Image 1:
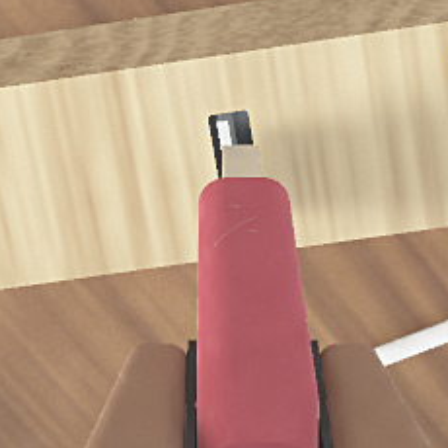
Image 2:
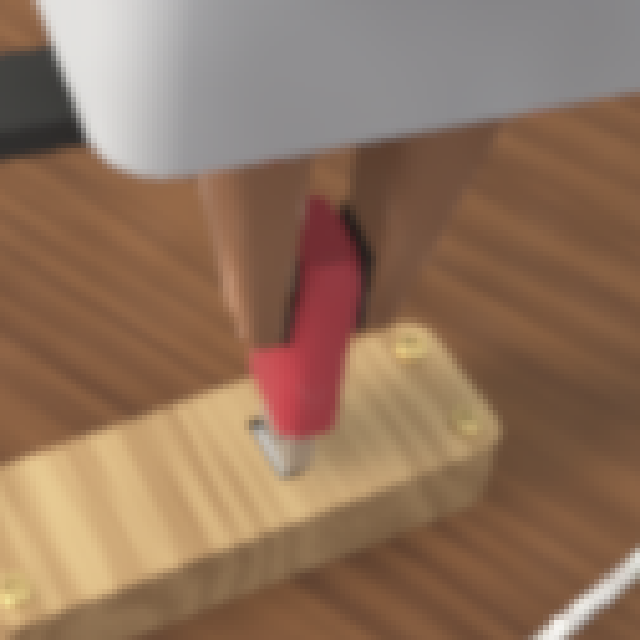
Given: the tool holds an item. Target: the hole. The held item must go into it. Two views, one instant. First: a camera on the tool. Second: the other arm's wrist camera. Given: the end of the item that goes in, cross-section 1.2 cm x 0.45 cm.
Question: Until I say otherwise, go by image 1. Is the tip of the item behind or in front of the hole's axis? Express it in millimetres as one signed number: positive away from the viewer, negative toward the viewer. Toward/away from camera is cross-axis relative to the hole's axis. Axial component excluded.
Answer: 2

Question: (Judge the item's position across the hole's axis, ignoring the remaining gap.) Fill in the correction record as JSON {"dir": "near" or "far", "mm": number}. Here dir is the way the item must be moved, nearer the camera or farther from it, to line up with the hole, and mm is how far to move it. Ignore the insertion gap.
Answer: {"dir": "near", "mm": 2}

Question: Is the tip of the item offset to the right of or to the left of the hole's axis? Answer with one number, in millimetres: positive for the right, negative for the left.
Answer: 0

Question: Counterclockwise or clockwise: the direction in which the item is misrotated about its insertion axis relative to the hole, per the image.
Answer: clockwise

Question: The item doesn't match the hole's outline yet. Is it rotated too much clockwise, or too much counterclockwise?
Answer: It's rotated too much clockwise.

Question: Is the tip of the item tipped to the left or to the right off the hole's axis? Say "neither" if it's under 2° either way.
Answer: neither

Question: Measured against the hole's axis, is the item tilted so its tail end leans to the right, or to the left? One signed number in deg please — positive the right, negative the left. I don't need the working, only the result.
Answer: 1
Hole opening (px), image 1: x=235, y=157
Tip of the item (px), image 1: x=240, y=188
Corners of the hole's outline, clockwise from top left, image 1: x=207, y=115, x=247, y=109, x=262, y=199, x=222, y=204
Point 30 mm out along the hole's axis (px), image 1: x=240, y=309
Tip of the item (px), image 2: x=285, y=441
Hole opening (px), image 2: x=276, y=446
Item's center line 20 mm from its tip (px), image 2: x=297, y=363
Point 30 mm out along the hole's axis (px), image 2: x=292, y=330
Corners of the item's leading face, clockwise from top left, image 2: x=260, y=415, x=286, y=409, x=311, y=468, x=285, y=474
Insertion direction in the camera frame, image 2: [0.04, 0.72, 0.69]
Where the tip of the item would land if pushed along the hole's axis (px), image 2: x=283, y=455
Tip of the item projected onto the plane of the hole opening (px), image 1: x=239, y=172
